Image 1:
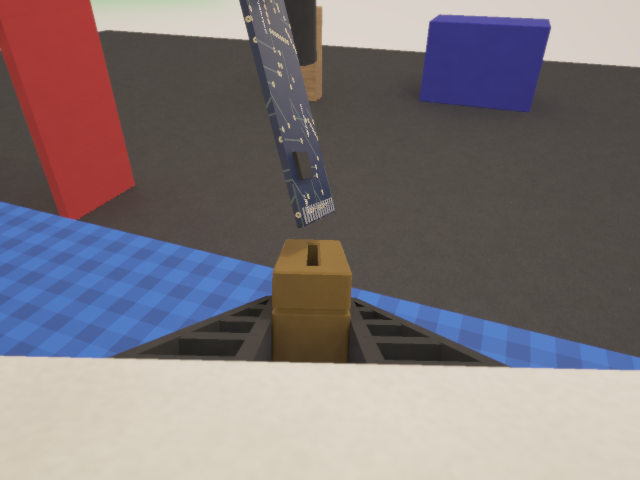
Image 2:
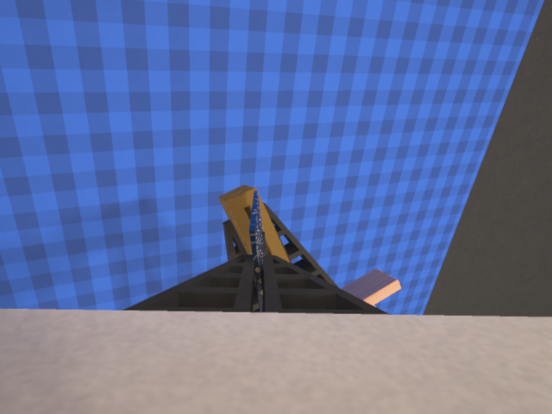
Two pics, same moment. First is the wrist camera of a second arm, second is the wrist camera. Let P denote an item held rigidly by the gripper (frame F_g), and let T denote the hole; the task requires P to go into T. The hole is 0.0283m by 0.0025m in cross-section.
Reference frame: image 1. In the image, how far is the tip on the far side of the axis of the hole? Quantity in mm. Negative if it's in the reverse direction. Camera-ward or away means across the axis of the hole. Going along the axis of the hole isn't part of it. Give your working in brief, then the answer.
Image 1: tip at (318, 218), hole at (312, 252)
Image 2: tip at (259, 222), hole at (259, 235)
Let g be the gap along the axis, d the offset away from image 1's camera, and s the offset to the right in image 1
s ≈ 1.3 mm
In image 1 it looks 8.2 mm out along the axis: 0.98 g + 0.18 d = 8.2
In image 2 it looks -3.3 mm out along the axis: 0.32 g - 0.84 d + 0.44 s = -3.3
Solving: g = 7.0 mm, d = 7.3 mm
Answer: 7.3

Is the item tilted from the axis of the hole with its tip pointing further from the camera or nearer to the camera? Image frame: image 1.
nearer

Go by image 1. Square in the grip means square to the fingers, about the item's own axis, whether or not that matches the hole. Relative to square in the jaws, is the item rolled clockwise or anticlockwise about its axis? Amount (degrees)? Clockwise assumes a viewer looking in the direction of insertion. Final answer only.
8° anticlockwise

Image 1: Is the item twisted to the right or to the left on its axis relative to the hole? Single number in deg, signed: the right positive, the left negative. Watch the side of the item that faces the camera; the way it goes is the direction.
-17
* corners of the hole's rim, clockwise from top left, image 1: (308, 242), (317, 243), (318, 265), (306, 265)
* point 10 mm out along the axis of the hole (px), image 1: (313, 209)
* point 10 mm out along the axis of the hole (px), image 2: (265, 239)
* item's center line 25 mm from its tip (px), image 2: (259, 238)
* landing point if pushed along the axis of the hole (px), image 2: (255, 219)
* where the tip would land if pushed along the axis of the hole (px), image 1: (318, 247)
